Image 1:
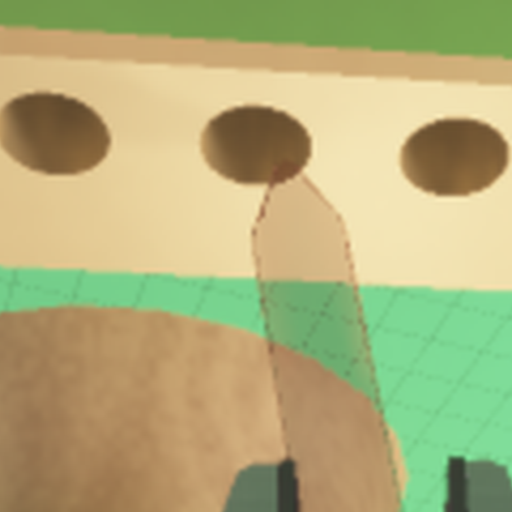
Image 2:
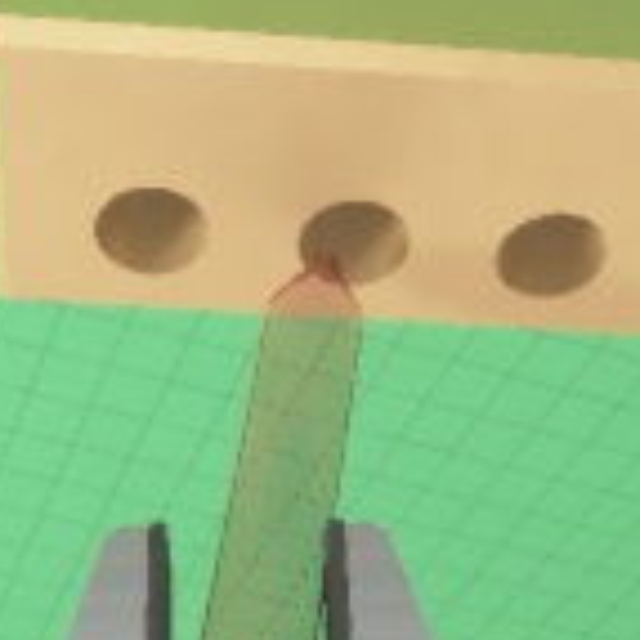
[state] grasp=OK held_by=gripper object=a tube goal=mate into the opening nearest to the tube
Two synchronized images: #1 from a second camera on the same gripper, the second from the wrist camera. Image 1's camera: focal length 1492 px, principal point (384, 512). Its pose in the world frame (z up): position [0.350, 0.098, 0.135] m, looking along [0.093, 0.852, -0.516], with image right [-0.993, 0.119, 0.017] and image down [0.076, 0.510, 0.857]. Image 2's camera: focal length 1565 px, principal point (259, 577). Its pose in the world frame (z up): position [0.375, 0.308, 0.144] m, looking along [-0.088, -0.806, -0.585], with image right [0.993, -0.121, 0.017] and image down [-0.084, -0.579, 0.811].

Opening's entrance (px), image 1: (256, 147)
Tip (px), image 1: (286, 168)
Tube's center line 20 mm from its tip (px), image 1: (317, 337)
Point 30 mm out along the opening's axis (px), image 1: (246, 397)
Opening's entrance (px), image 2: (354, 244)
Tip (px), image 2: (324, 262)
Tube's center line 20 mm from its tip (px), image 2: (299, 409)
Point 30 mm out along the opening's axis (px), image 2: (372, 484)
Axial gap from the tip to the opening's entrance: 2.7 mm
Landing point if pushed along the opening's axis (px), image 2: (323, 243)
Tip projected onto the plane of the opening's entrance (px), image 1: (286, 148)

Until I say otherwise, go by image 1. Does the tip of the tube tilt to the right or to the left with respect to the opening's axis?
Left

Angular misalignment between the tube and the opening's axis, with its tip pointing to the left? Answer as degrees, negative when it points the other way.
9

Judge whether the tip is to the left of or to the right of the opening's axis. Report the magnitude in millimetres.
3.0 mm right

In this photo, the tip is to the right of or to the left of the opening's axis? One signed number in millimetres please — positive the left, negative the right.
-3.0

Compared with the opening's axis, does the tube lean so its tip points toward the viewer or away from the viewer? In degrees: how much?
2° toward
